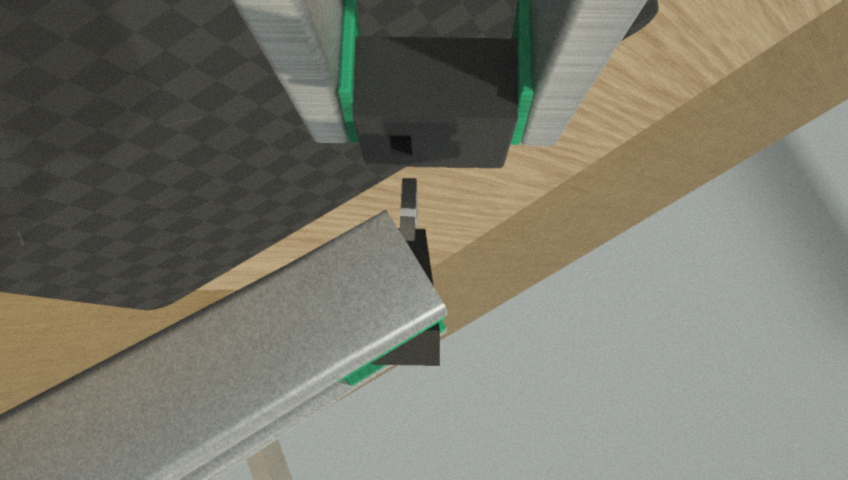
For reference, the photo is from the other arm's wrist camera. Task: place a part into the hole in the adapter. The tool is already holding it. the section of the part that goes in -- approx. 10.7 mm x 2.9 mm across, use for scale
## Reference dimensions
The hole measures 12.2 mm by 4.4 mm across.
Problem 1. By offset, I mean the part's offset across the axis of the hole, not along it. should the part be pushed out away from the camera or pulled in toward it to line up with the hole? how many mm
pulled in toward the camera, 8 mm
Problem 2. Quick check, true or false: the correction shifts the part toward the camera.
True
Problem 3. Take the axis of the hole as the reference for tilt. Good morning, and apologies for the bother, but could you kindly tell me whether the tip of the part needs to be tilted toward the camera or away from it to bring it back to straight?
Toward
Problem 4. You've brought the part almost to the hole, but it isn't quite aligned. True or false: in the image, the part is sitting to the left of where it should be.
False
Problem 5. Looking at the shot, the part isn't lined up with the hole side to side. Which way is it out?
Right
